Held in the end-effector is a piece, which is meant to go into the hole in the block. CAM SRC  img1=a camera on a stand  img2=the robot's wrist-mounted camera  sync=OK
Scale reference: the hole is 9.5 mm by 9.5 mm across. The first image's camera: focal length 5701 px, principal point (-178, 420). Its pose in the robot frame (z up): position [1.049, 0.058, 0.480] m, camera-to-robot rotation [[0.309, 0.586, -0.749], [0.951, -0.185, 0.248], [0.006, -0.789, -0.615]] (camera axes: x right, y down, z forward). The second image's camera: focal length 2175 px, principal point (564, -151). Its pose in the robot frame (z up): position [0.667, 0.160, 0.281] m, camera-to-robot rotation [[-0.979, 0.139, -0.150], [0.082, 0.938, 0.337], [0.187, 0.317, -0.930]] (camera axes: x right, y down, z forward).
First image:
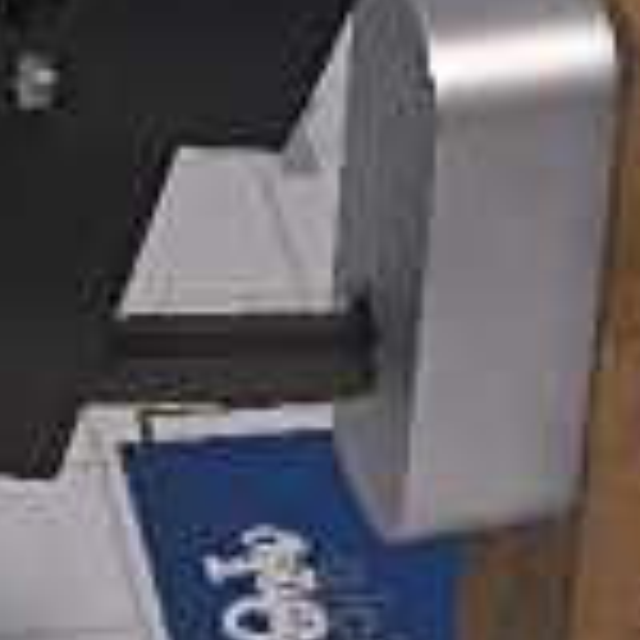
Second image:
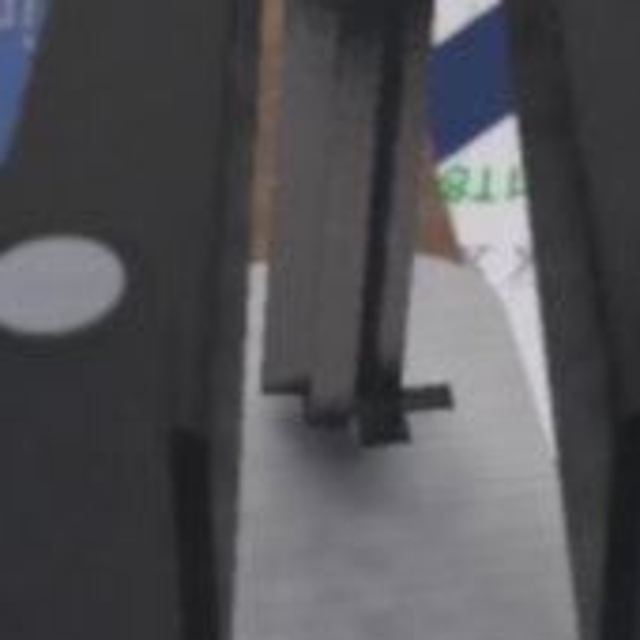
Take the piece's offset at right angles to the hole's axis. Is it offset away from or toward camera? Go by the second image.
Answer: Away
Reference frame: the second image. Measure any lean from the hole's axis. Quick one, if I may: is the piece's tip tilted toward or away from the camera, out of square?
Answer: Away
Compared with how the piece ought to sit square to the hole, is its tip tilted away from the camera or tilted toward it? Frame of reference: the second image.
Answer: Away from the camera
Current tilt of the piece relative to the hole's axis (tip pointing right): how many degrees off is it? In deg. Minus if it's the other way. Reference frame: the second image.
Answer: -5
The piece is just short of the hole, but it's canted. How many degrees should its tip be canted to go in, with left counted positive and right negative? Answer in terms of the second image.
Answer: -5°
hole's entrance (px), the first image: (364, 322)
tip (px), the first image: (367, 353)
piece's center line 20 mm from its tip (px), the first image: (156, 359)
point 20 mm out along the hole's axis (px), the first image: (157, 351)
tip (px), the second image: (329, 388)
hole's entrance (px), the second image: (379, 403)
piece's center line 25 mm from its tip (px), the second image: (357, 38)
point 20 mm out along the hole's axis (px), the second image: (371, 117)
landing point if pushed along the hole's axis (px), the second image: (330, 396)
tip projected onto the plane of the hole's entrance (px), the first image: (373, 353)
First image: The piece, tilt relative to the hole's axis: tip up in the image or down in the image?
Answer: down
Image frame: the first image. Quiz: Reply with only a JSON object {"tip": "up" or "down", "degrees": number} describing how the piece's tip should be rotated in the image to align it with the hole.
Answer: {"tip": "up", "degrees": 6}
